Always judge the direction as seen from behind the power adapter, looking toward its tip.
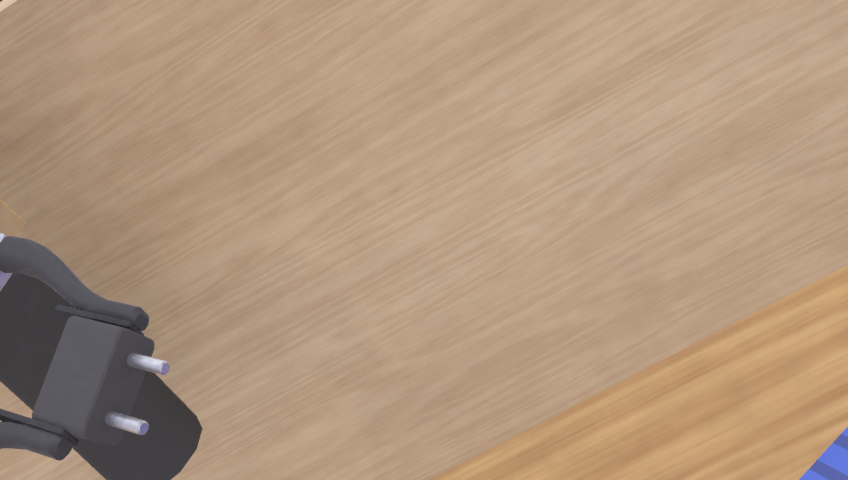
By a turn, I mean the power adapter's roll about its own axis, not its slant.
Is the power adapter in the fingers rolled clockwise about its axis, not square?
Yes
